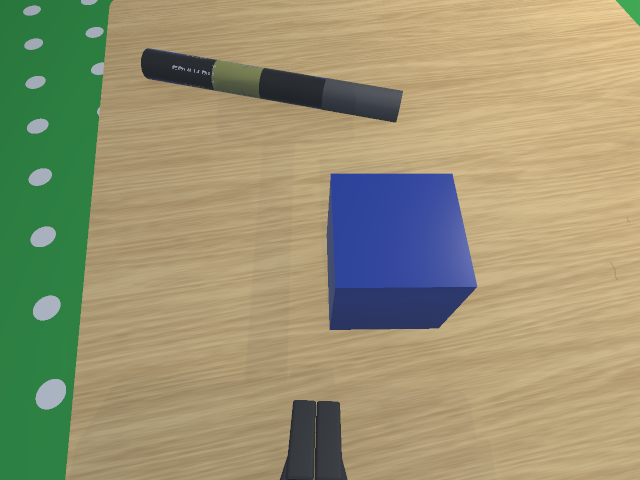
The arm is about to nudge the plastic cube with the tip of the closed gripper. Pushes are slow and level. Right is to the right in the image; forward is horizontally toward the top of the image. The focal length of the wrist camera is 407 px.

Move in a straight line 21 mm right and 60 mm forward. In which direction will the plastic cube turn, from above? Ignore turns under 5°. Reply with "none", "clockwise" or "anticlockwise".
clockwise
